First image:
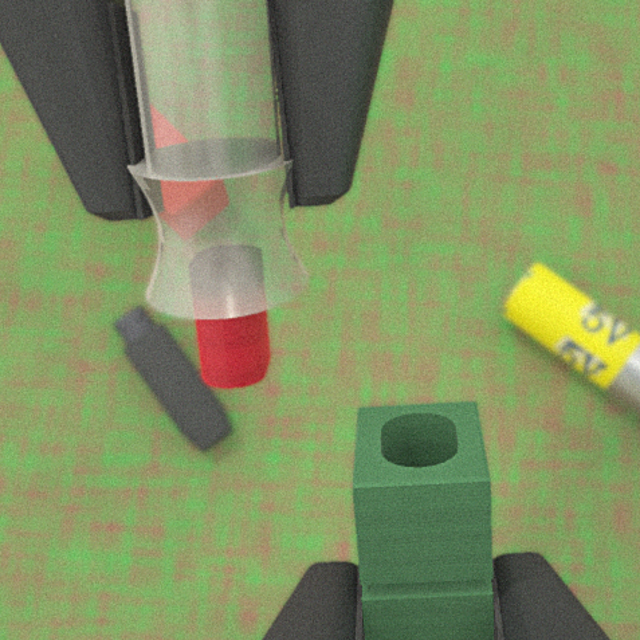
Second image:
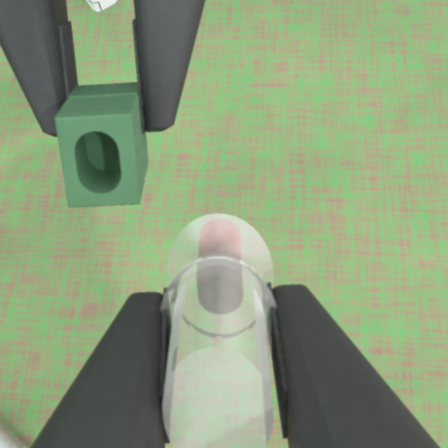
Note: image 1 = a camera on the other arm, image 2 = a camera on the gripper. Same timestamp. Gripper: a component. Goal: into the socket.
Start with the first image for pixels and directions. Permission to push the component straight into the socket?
No. Shift the component 19.4 mm right and 19.4 mm to the near side. Then push it straight in.
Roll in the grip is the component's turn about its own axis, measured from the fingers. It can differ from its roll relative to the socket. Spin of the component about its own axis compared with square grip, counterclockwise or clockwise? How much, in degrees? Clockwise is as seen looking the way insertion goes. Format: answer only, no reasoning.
0°
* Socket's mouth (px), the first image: [418, 438]
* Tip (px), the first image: [237, 370]
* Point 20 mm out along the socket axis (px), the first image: [409, 254]
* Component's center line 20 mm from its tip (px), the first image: [220, 205]
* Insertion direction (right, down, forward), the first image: [0.06, 0.90, 0.43]
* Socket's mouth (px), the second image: [98, 162]
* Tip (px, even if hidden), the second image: [220, 245]
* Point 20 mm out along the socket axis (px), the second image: [79, 210]
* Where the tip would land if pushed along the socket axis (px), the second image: [220, 241]
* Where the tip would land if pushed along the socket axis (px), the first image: [239, 381]
